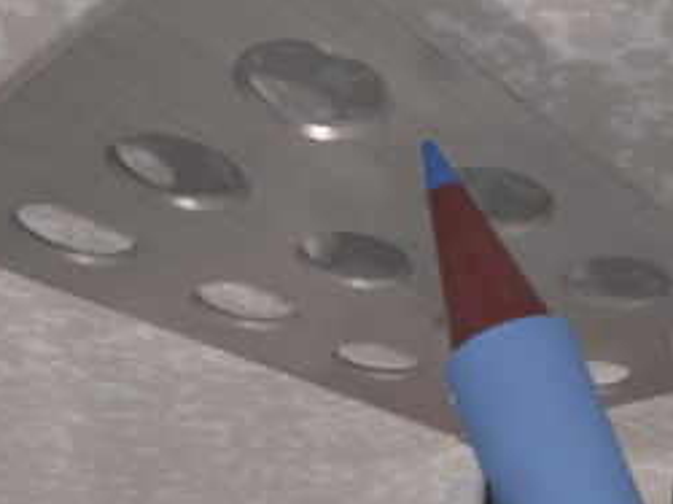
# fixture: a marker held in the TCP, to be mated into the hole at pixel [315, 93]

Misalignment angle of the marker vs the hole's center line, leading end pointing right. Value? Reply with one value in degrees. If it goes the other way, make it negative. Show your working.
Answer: Leading end at (427, 143)
50 mm back along its center line: (550, 458)
If it were straight, that would be at (400, 482)
The difference has a component of 142.6 px right
At about 7.58 px/mm, that's 142.6 / 7.58 = 18.8 mm
Its rear end leans asin(18.8 / 50) = 22° that way, so its leading end points left
Answer: -22
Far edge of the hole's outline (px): (314, 132)
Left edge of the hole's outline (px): (242, 79)
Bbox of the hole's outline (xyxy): [242, 46, 384, 134]
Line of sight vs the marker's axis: 56°
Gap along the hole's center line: 5.6 mm
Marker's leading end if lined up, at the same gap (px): (311, 128)
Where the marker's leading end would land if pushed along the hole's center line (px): (429, 109)
